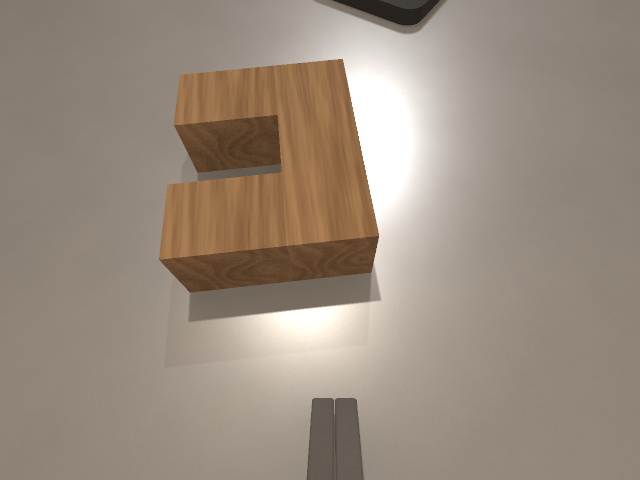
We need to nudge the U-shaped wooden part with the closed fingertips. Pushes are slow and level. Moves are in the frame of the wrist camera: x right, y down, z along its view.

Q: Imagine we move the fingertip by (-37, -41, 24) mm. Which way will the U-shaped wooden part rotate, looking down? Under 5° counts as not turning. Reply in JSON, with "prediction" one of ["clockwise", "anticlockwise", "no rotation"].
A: {"prediction": "clockwise"}

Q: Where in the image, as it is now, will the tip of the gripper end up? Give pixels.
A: (226, 263)

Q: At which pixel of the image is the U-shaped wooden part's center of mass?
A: (279, 168)

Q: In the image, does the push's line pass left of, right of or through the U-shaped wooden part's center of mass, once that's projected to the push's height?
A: Left of it
